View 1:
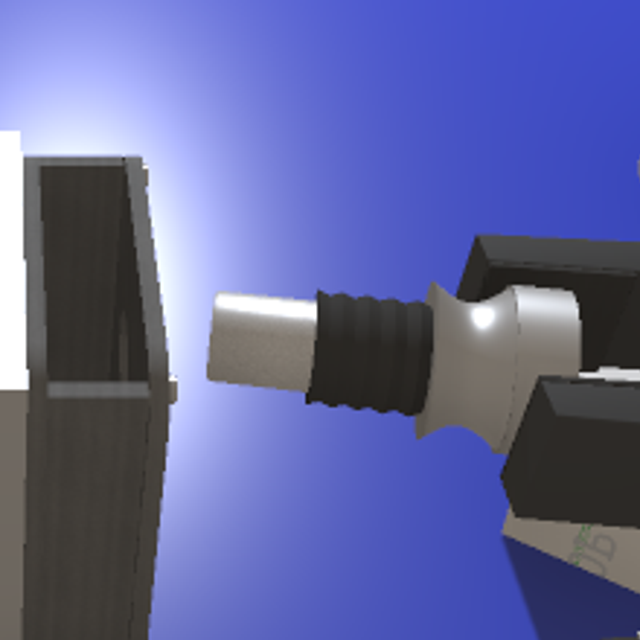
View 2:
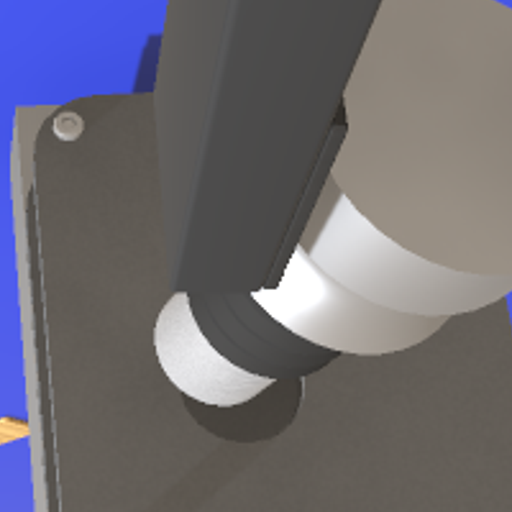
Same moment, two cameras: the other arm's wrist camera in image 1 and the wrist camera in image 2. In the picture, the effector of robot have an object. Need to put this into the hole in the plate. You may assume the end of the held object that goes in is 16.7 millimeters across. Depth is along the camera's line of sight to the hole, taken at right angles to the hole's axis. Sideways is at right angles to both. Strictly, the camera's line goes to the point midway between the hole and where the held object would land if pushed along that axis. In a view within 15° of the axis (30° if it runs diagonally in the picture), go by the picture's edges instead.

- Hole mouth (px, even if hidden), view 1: (140, 356)
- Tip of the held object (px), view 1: (210, 335)
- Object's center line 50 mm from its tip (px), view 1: (487, 366)
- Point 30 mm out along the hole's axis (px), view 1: (305, 356)
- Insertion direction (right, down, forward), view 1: [-1.00, 0.00, -0.04]
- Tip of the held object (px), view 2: (213, 346)
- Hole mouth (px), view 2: (241, 382)
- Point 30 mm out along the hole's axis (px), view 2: (289, 302)
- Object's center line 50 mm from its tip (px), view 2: (395, 183)
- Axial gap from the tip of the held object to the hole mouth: 13 mm
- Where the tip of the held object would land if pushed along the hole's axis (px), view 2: (196, 380)
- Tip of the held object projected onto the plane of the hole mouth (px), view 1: (137, 335)

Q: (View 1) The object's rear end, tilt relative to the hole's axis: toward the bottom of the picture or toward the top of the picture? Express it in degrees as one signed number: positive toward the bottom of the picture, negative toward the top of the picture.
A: 7

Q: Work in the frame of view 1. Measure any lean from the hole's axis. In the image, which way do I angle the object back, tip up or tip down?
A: Tip down

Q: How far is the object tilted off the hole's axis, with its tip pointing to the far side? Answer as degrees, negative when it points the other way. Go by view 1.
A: 9

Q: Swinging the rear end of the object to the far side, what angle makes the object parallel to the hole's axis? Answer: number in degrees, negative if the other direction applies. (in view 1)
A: 9

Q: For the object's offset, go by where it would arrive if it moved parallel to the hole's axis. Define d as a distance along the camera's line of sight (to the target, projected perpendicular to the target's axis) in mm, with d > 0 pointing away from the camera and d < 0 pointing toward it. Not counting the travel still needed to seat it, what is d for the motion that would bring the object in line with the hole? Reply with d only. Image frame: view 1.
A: -5

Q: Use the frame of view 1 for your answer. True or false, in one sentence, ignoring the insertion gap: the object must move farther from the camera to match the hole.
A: False, it must not move farther from the camera.

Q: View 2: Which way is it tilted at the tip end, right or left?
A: left

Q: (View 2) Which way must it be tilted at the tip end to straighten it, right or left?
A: right
